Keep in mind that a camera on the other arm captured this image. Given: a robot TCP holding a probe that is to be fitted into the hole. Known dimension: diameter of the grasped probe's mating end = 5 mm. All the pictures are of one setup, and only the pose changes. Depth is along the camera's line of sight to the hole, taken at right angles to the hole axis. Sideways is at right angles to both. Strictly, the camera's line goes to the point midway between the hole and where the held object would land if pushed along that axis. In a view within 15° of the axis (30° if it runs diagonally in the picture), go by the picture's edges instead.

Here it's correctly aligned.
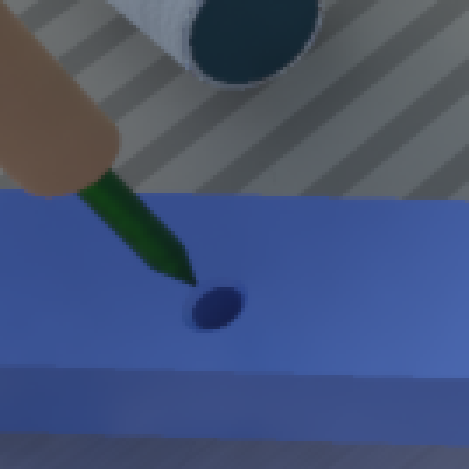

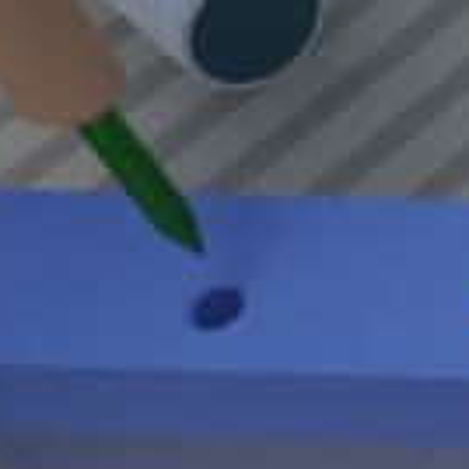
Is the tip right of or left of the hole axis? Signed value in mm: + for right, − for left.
3.2

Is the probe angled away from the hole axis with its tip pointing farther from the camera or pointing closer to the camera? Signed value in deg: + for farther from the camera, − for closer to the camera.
-8

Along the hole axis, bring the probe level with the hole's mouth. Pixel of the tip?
(240, 295)

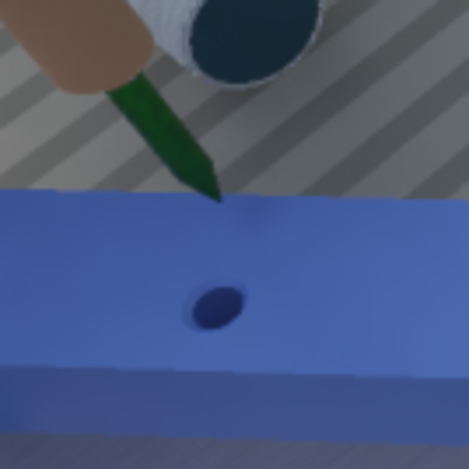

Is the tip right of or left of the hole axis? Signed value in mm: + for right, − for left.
9.5

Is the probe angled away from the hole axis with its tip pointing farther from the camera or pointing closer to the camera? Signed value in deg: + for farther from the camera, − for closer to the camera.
-1

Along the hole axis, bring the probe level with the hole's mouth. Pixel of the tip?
(249, 234)

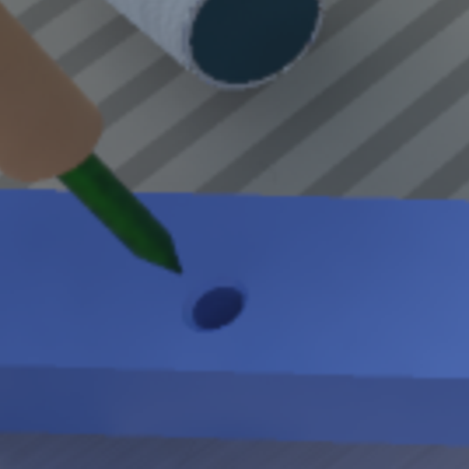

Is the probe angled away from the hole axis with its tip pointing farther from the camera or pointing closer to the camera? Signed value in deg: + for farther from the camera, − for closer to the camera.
0

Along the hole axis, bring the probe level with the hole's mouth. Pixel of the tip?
(215, 308)
